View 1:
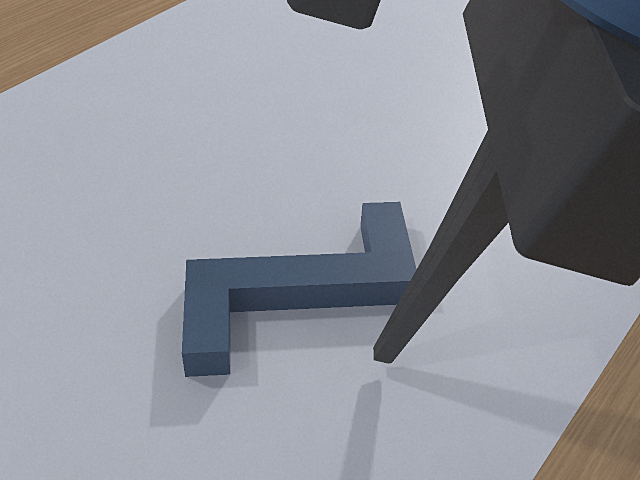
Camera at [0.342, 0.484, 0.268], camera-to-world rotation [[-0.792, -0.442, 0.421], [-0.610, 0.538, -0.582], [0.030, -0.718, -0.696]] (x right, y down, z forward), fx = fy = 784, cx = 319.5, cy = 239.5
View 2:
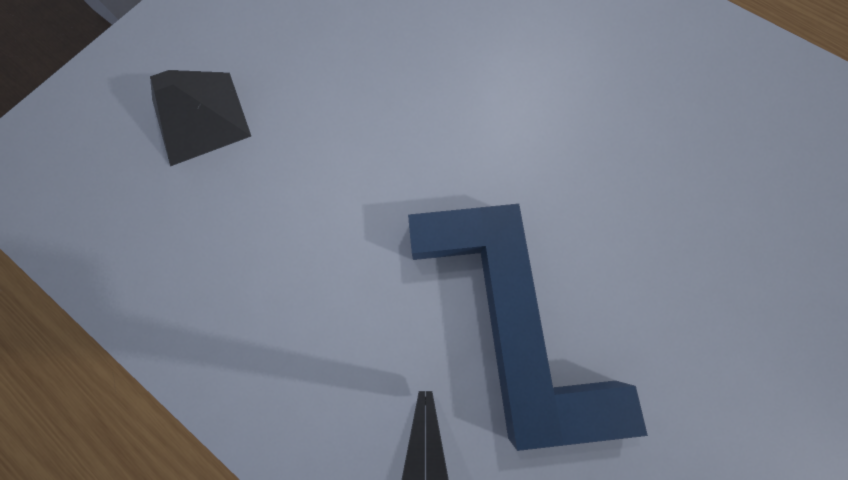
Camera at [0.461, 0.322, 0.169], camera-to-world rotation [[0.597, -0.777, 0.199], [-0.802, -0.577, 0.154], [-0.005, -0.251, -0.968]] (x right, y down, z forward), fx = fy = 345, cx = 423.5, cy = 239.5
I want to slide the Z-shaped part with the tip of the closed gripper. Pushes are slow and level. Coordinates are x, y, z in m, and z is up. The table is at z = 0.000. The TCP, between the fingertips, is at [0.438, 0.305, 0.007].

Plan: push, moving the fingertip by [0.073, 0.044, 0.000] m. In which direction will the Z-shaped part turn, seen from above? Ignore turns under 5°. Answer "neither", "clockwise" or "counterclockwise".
clockwise
